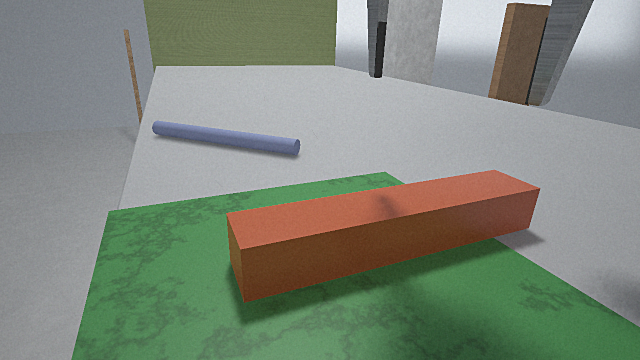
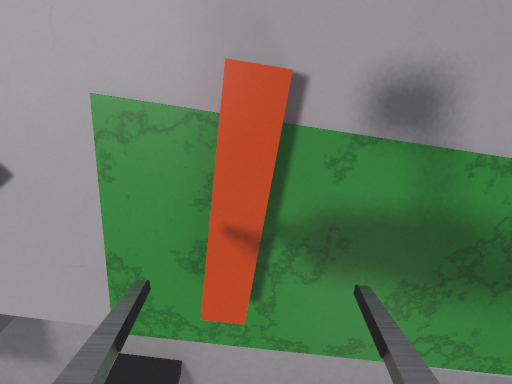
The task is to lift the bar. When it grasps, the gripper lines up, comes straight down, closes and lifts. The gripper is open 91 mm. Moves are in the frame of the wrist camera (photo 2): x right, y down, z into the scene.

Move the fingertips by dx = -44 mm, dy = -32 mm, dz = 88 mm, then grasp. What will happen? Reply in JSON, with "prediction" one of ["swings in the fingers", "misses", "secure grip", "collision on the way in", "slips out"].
{"prediction": "collision on the way in"}

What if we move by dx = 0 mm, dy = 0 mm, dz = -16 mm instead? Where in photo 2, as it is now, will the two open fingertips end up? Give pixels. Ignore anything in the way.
[134, 297] and [368, 302]

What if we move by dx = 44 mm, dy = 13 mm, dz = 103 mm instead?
[252, 258] and [362, 260]

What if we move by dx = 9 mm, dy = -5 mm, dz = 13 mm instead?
[179, 264] and [363, 268]

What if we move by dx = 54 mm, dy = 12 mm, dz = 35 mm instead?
[268, 284] and [426, 287]
